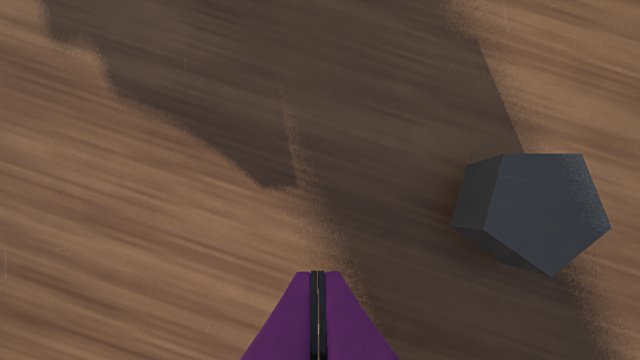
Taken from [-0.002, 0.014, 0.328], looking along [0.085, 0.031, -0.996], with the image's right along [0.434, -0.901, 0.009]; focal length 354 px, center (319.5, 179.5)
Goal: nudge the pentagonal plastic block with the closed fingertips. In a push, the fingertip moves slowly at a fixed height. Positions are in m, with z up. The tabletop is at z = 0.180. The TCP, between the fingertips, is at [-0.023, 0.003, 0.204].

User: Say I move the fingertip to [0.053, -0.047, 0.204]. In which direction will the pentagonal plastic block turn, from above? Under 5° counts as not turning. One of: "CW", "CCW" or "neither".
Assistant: CW

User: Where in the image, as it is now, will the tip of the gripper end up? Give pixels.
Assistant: [536, 147]
